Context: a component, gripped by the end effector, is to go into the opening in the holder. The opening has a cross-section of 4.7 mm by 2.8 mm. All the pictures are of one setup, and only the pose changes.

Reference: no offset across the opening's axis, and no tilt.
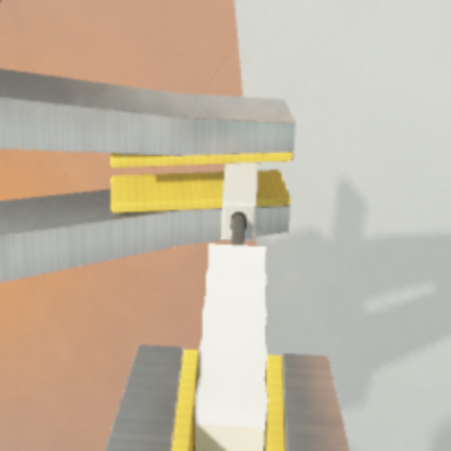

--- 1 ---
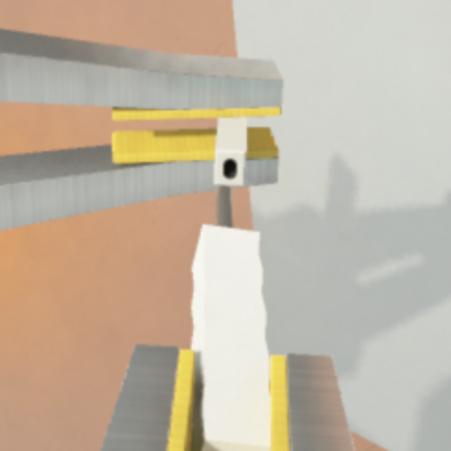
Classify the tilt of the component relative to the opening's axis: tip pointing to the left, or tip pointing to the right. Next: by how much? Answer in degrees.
Left, 4°
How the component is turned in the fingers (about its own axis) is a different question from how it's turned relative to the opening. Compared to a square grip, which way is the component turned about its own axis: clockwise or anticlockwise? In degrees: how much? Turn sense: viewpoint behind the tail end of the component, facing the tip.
Clockwise, 10°
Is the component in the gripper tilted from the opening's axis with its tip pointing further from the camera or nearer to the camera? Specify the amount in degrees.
Nearer, 9°
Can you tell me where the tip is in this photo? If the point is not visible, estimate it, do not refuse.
[223, 193]
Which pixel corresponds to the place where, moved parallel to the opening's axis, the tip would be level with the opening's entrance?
[226, 150]
